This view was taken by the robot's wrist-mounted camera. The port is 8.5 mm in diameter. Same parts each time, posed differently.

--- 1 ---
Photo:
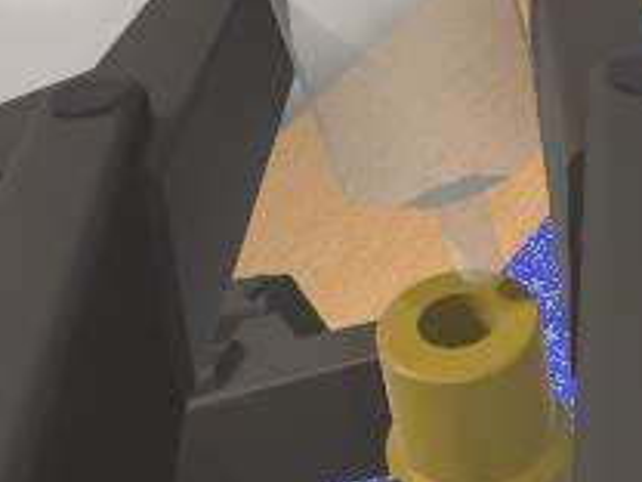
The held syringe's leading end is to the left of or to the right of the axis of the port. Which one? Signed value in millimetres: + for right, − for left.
3.4
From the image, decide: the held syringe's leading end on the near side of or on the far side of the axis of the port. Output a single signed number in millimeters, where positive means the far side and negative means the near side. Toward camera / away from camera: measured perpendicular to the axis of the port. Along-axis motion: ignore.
3.7

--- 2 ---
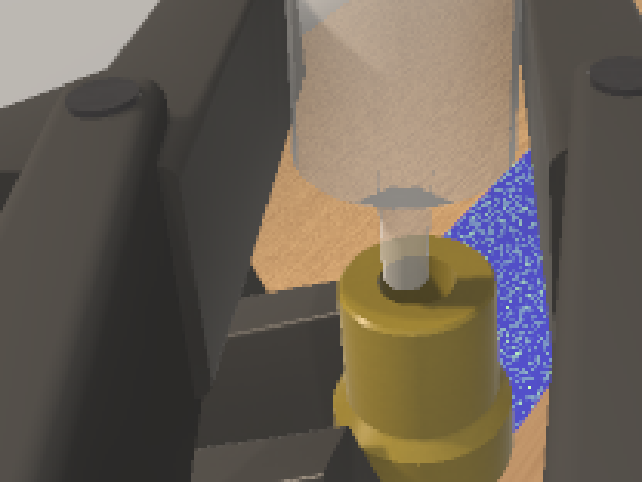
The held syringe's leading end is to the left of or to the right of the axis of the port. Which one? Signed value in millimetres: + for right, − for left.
-1.2
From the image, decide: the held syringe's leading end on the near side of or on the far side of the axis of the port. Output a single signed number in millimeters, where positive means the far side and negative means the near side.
-2.6

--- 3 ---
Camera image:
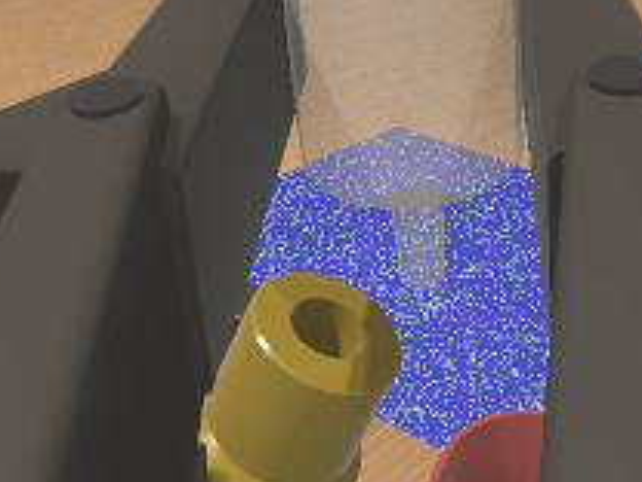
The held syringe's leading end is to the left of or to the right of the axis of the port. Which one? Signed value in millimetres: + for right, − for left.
6.3
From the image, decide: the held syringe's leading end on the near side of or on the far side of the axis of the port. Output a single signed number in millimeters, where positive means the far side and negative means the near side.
3.8

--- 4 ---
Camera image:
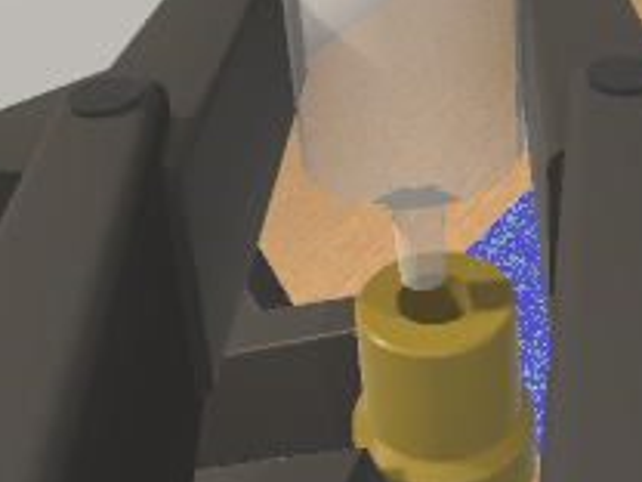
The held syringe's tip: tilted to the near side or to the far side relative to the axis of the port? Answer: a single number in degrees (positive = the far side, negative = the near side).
0
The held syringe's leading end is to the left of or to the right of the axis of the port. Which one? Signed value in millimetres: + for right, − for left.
-1.1
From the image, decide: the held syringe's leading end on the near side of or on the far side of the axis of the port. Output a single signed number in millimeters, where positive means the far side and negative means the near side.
0.2

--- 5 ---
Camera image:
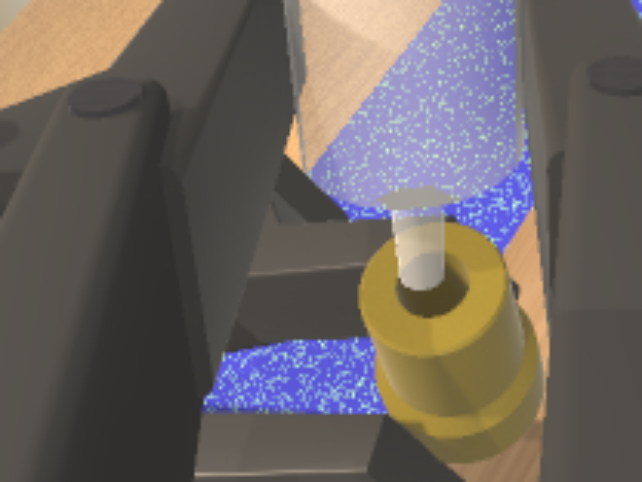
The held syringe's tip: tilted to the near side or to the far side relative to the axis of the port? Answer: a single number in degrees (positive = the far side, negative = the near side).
-17
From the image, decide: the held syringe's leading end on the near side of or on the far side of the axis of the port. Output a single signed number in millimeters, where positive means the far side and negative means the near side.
-4.2

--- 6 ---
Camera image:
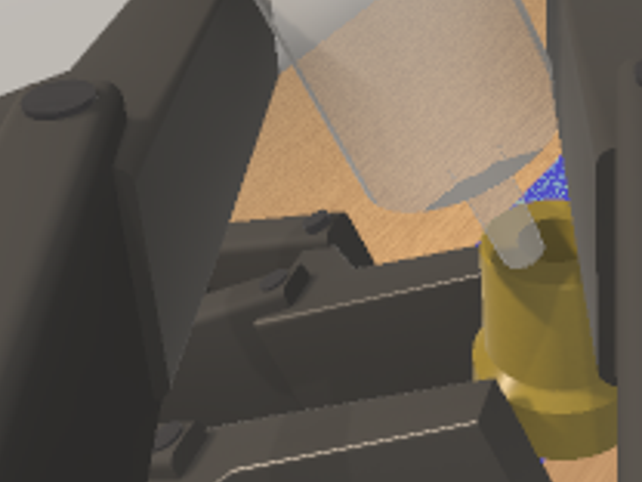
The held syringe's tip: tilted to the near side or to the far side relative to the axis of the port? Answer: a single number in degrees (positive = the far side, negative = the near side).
3
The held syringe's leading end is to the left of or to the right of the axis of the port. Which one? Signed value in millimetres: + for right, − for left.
-3.4
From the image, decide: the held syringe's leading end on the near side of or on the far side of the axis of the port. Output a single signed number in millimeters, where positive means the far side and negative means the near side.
-8.9

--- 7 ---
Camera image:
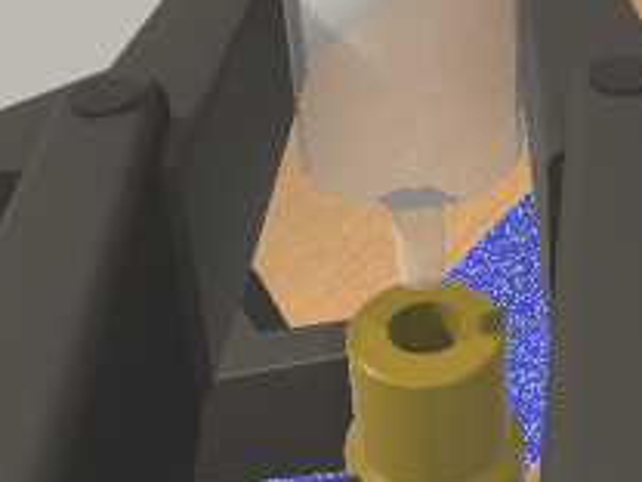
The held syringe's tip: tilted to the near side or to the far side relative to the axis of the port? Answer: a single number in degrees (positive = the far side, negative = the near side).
0
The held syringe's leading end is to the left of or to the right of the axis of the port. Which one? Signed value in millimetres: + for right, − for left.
0.0
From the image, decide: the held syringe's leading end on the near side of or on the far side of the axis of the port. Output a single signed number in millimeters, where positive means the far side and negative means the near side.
0.0
